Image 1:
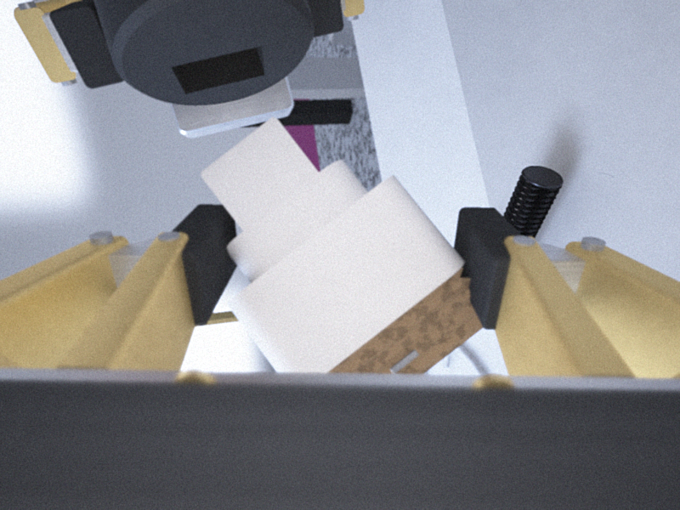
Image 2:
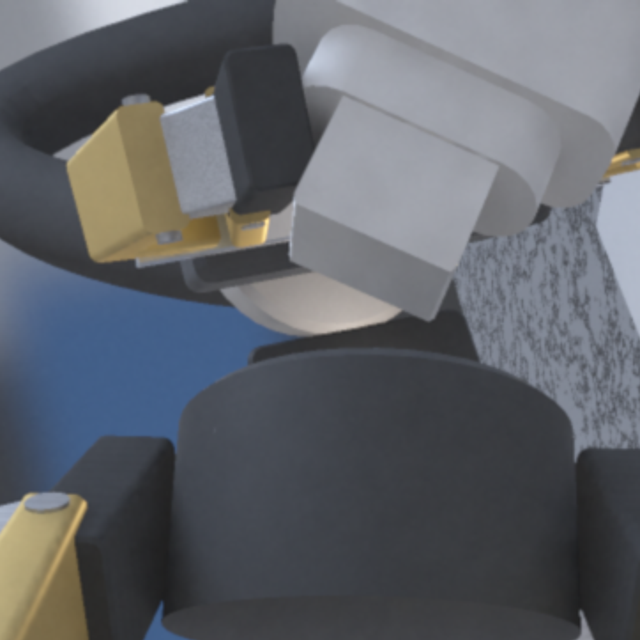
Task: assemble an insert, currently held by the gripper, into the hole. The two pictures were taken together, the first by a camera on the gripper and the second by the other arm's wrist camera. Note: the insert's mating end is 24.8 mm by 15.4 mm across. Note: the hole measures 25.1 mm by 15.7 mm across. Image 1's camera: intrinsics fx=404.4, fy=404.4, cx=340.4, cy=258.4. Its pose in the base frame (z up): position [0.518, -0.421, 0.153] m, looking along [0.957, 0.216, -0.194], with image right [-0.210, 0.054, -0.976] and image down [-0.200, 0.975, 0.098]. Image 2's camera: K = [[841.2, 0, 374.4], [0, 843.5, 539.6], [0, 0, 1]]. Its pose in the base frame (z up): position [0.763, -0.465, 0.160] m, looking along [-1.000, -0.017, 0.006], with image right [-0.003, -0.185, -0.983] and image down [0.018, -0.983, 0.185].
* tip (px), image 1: (243,151)
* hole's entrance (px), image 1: (221,71)
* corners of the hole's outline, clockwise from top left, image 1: (170,67), (261,46), (265,75), (185,94)
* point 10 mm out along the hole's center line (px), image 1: (231,103)
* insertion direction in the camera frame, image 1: [-0.30, -0.95, 0.02]
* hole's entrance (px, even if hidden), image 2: (368,417)
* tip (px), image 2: (365,265)
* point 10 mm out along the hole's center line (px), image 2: (370,350)
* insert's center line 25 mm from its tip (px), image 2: (424,136)
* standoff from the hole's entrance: 26.0 mm
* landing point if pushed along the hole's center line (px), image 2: (361,429)
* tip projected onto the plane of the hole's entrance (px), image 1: (215,64)
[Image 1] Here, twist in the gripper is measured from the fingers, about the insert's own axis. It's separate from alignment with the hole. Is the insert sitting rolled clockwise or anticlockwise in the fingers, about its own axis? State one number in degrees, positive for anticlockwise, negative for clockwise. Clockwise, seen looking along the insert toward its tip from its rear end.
-1
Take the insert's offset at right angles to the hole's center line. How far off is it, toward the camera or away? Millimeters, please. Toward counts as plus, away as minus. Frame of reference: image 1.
+4.4 mm
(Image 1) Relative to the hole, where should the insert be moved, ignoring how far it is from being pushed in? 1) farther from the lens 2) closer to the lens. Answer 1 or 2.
1
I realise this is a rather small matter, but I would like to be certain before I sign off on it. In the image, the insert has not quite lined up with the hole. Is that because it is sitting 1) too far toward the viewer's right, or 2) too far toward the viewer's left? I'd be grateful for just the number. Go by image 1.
2
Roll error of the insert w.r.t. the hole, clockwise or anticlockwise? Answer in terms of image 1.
anticlockwise
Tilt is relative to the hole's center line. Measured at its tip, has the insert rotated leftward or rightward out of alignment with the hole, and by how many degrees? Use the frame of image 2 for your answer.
Leftward, 20°
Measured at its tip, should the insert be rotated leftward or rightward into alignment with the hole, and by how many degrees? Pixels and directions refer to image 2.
Rightward, 20°
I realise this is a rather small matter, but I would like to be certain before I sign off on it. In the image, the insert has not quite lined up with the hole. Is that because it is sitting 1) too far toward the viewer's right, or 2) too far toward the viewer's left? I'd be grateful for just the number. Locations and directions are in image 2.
2
